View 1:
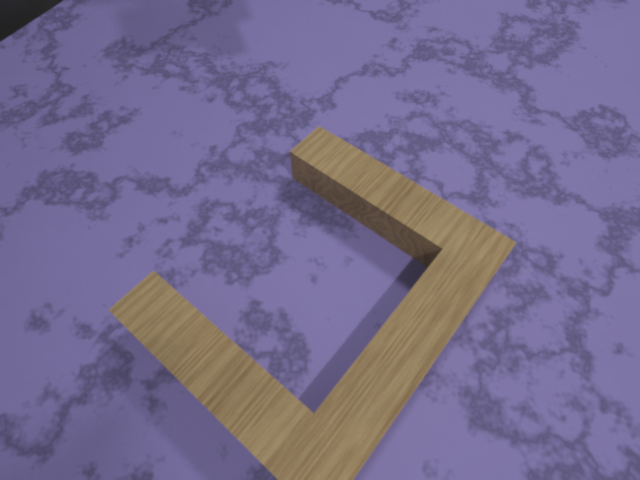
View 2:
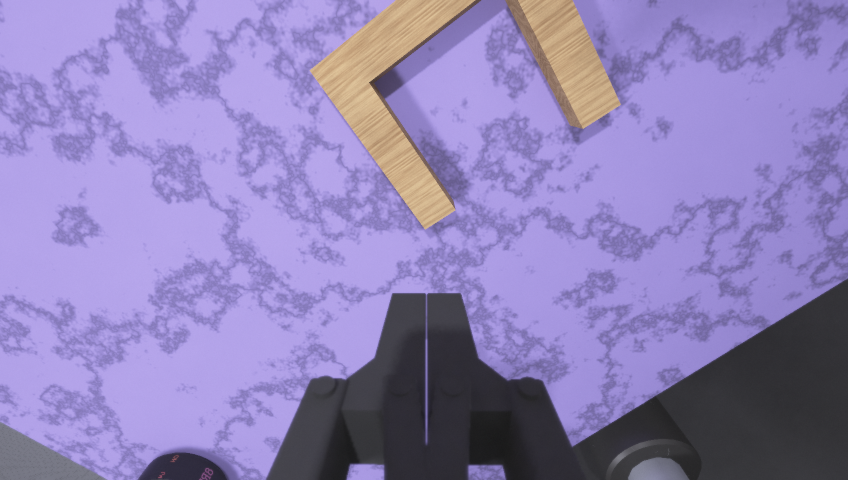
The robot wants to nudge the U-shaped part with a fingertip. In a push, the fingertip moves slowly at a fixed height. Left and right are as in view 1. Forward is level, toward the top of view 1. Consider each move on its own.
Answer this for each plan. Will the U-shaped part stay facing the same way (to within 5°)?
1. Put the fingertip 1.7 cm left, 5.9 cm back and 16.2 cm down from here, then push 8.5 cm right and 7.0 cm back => Yes.
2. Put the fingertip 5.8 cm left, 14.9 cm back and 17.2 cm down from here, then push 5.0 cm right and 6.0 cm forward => Yes.
